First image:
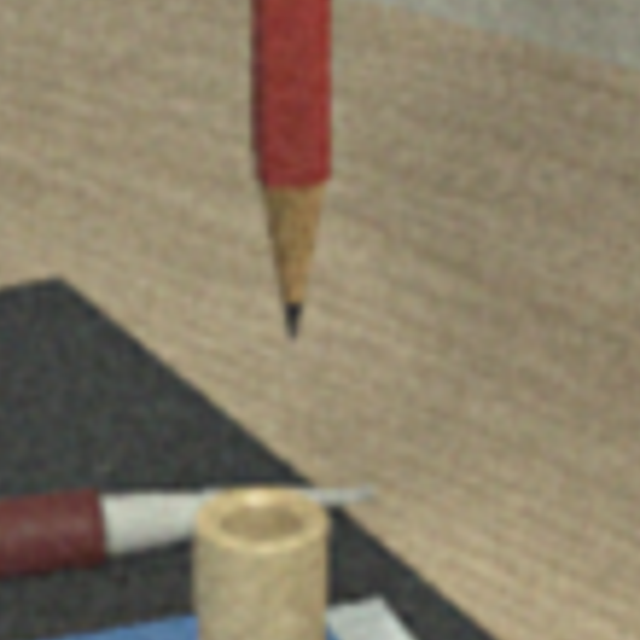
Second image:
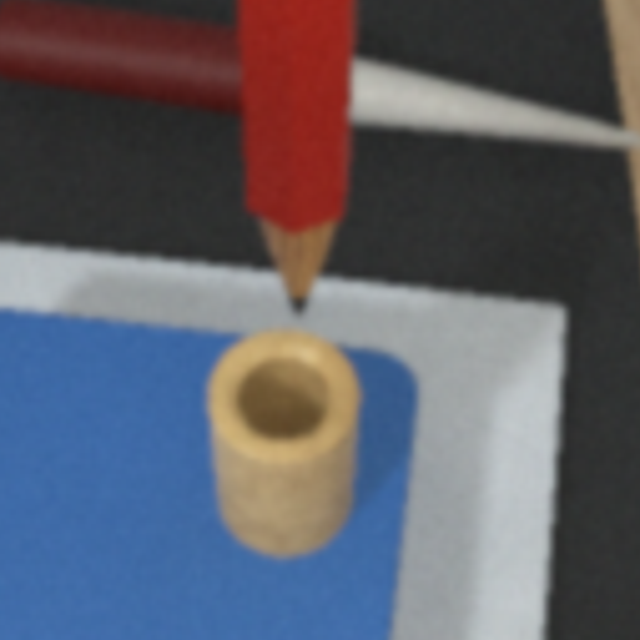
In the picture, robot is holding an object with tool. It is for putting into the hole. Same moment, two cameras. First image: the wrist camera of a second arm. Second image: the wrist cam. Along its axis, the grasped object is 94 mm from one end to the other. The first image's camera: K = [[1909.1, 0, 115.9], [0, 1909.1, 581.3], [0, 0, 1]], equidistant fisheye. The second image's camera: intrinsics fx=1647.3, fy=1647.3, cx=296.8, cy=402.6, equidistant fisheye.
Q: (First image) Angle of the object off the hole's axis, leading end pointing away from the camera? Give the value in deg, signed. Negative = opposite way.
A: 0
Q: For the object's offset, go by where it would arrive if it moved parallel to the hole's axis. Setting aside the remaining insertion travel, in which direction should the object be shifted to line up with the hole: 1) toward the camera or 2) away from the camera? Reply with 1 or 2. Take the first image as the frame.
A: 2
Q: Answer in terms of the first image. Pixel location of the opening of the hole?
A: (260, 516)
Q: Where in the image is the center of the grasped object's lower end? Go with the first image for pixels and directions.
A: (292, 338)
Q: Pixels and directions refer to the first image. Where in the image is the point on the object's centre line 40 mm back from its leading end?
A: (291, 39)
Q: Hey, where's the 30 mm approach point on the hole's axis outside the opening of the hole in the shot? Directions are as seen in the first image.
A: (259, 316)
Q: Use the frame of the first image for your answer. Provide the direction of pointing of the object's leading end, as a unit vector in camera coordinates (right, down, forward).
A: [0.04, 0.87, 0.50]
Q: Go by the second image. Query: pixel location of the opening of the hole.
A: (283, 392)
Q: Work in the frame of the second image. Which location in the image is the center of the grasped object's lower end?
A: (298, 312)
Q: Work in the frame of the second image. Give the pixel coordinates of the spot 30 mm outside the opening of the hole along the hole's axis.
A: (281, 258)
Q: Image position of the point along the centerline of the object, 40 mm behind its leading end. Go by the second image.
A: (298, 68)
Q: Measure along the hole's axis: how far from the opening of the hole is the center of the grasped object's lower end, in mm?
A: 28.7 mm
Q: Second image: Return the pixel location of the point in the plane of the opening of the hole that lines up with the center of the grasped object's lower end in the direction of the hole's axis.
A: (298, 436)
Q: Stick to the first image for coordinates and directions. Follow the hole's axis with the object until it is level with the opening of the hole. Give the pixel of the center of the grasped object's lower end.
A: (292, 531)
